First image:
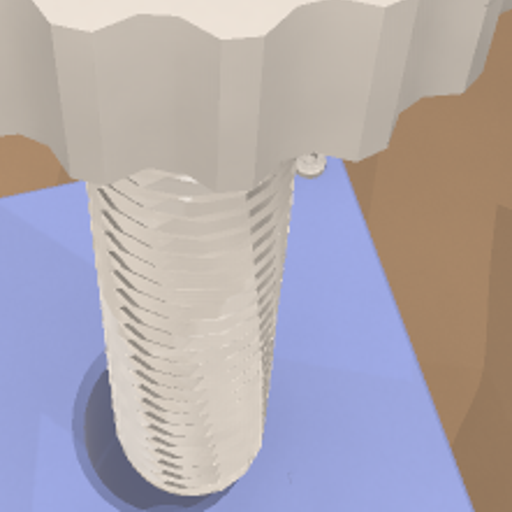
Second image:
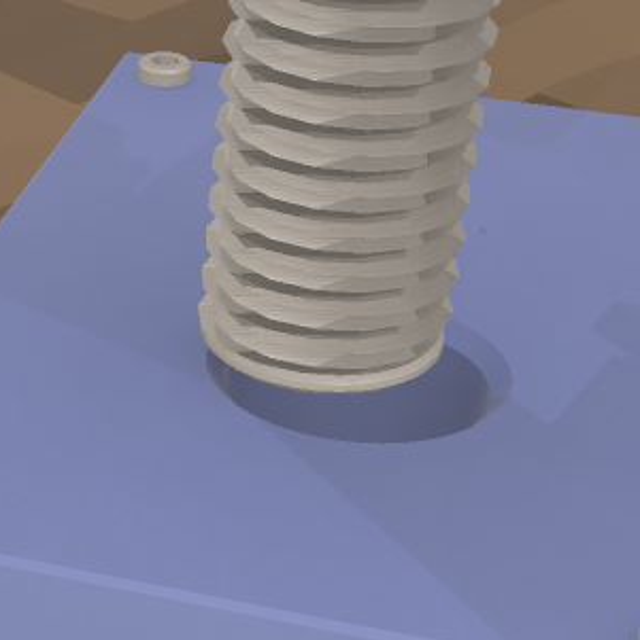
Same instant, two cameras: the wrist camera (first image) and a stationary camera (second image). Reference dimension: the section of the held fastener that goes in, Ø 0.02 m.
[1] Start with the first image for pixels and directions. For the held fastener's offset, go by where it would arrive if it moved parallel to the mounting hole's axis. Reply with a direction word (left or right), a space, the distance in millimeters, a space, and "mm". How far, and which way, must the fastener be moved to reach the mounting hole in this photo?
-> left 3.5 mm

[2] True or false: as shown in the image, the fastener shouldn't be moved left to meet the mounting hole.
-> False

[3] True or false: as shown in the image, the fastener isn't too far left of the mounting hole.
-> True
